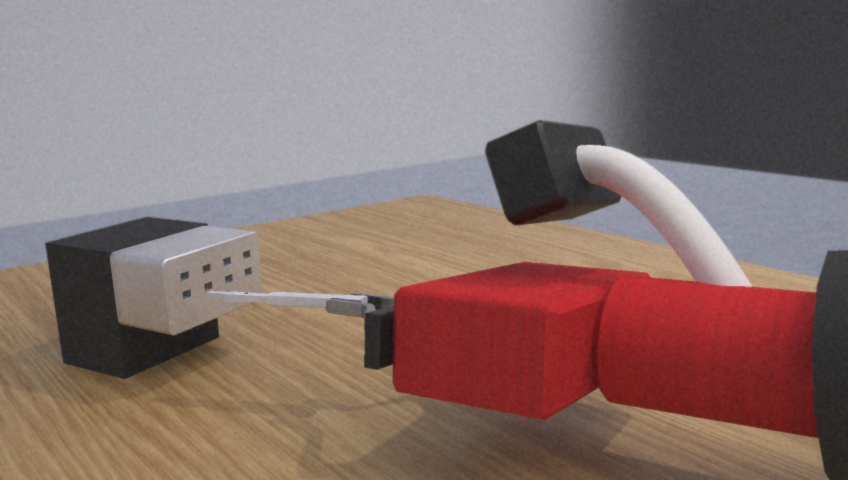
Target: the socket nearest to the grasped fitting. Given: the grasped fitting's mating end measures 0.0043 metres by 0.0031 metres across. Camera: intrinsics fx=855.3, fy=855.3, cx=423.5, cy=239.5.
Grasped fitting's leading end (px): [208, 295]
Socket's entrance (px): [186, 294]
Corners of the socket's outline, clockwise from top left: [182, 292], [190, 289], [191, 296], [183, 299]
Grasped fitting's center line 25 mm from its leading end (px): [263, 298]
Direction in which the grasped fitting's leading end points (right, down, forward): [-0.97, -0.02, 0.26]
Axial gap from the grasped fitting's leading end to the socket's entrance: 14 mm
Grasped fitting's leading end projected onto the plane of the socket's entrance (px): [184, 291]
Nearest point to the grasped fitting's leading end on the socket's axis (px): [211, 298]
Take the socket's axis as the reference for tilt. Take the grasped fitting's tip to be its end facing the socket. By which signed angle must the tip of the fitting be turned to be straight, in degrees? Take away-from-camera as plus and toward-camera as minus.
+15°
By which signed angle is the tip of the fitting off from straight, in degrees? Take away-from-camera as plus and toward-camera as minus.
-15°
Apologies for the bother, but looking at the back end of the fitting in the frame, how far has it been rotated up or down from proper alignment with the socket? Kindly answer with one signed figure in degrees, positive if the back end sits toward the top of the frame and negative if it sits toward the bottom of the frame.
+6°
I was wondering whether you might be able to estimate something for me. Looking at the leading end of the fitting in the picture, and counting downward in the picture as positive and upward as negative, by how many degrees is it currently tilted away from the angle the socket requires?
+6°
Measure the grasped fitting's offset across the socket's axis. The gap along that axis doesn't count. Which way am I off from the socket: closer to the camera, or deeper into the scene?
Closer to the camera.
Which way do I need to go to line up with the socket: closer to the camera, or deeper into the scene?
Deeper into the scene.
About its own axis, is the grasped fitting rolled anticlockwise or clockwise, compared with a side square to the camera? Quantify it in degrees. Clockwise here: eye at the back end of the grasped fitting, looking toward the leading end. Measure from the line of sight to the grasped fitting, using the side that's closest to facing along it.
Can't tell exactly from this view: somewhere between 2° anticlockwise and 34° anticlockwise. A closer look or another angle would help.
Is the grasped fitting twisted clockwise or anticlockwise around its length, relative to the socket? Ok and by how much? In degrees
Can't tell exactly from this view: probably between 16° clockwise and 16° anticlockwise. A closer look or another angle would help.
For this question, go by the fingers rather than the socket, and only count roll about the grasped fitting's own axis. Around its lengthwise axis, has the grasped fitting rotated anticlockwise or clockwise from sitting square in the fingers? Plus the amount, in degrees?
Can't tell exactly from this view: probably between 9° clockwise and 23° anticlockwise. A closer look or another angle would help.
